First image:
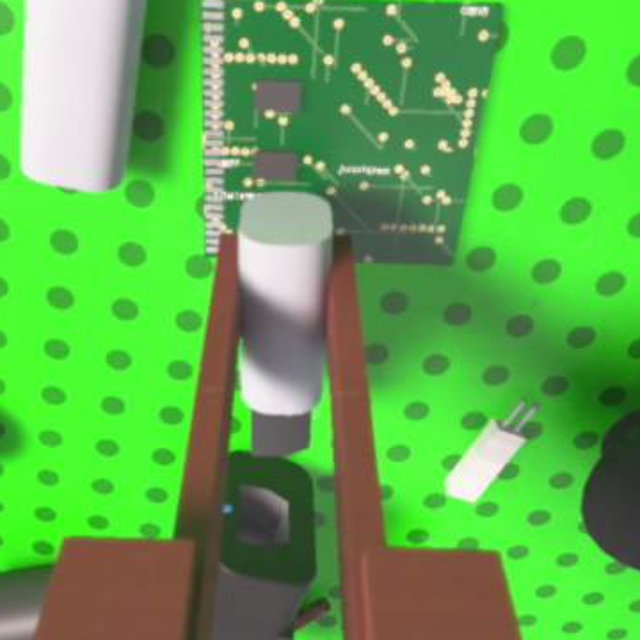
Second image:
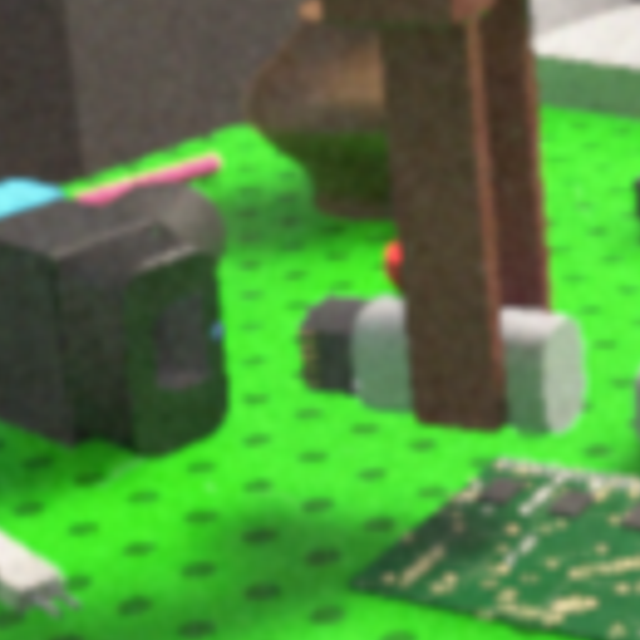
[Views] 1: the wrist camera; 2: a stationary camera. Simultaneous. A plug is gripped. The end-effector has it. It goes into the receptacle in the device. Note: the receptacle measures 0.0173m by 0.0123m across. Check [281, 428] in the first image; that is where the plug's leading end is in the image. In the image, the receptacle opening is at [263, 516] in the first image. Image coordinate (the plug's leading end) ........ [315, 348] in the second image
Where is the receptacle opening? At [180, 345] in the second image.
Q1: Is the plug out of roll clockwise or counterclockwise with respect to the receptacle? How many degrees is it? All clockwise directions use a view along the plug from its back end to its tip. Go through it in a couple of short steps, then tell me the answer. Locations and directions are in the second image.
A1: Across its tip, its midline runs from [311, 303] to [320, 391]
Matched to the receptacle, that would run from [311, 304] to [320, 391]
So it's rolled about 1° clockwise
=> Clockwise, 1°
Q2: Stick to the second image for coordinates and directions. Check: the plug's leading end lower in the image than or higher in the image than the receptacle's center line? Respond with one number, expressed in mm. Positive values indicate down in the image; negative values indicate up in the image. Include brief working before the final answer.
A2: Tip at [315, 348], receptacle at [180, 345]
Gap along the axis ≈ 32.7 mm
Pushed straight in, it lands at [199, 313]
Its miss has a component of 36.3 px up in the image
Scale that way ≈ 5.29 px/mm
Offset = 36.3 / 5.29 = 6.9 mm
=> -6.9
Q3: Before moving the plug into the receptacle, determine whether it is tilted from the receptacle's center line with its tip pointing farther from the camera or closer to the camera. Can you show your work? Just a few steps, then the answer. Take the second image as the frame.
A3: If it were straight, the plug would be seen about 46° from end-on
It's seen about 59° from end-on
Its back end leans 59 - 46 = 13° farther from the camera, so its tip points closer to the camera
=> Closer
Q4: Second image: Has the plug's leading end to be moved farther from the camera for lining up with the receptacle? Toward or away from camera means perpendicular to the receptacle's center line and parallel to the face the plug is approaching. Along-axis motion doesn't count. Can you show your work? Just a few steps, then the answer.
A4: The second image: tip at [315, 348], receptacle at [180, 345]
The first image: tip at [281, 428], receptacle at [263, 516]
Let g be the gap along the axis, d the offset away from the second image's camera, and s the offset downward in the second image
s ≈ -6.9 mm
In the second image it looks 23.4 mm out along the axis: 0.67 g + 0.74 d + 0.01 s = 23.4
In the first image it looks -3.7 mm across the axis (right is positive): -0.97 d + 0.25 s = -3.7
Solving: g = 32.8 mm, d = 2.0 mm
=> No
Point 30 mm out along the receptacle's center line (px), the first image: [301, 426]
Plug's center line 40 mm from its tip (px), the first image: [284, 265]
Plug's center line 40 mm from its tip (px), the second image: [513, 369]
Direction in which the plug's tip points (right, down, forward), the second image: [-0.87, -0.03, 0.49]
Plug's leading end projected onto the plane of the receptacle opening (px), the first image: [241, 528]
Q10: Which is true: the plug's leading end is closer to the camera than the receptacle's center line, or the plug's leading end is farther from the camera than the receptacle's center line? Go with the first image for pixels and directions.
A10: Closer
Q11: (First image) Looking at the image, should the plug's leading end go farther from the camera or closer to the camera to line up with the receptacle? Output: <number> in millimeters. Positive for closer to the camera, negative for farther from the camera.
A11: -6.1
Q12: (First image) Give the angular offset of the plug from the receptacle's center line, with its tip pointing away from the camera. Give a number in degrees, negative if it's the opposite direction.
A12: +6
